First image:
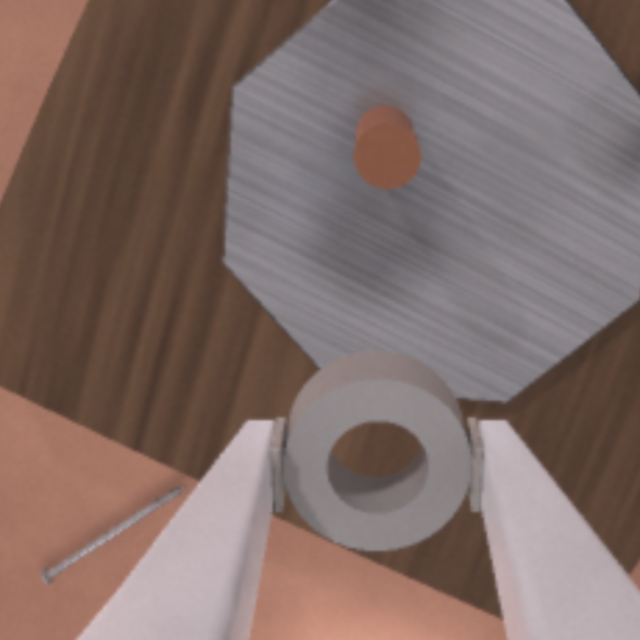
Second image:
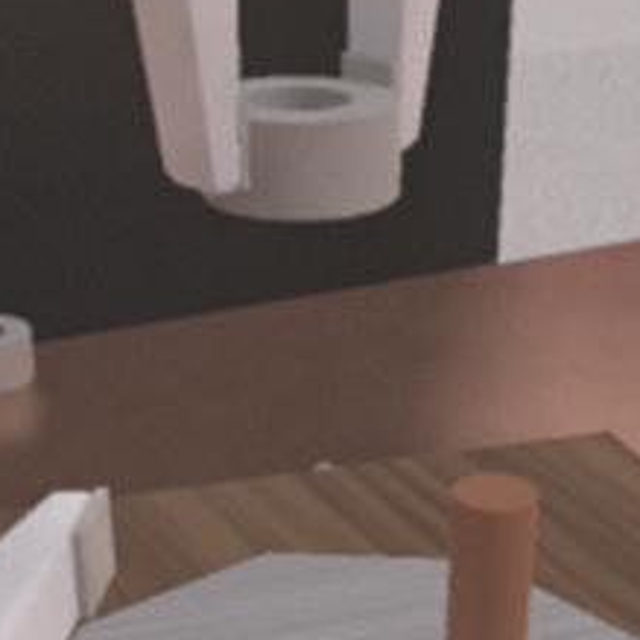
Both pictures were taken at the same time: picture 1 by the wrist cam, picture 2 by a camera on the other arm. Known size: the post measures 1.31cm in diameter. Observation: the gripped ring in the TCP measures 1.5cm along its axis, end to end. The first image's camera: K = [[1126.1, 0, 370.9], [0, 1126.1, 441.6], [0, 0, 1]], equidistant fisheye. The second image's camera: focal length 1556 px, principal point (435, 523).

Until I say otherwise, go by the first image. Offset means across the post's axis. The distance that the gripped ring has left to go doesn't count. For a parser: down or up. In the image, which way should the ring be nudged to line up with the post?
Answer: up

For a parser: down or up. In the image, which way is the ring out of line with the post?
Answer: down

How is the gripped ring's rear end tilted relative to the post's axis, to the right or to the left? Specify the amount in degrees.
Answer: right, 1°

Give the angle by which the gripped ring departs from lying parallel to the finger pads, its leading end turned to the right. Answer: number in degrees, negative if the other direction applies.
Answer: -1

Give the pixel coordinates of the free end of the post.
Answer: (387, 156)

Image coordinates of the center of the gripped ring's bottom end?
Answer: (375, 433)

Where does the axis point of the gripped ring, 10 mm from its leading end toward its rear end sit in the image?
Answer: (377, 456)

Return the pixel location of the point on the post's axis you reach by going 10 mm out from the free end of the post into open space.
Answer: (388, 163)

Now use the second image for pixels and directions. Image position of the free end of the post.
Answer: (495, 491)

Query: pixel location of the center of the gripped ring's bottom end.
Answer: (301, 192)

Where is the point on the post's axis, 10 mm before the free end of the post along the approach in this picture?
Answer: (498, 431)

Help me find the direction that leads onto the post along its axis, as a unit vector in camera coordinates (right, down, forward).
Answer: [-0.04, 0.89, 0.46]

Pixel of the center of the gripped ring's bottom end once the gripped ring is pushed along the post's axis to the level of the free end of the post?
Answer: (301, 406)

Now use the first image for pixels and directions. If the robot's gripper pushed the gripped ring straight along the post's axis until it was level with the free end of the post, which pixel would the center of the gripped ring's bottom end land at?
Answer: (375, 367)

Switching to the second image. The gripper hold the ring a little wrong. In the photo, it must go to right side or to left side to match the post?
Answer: Right side
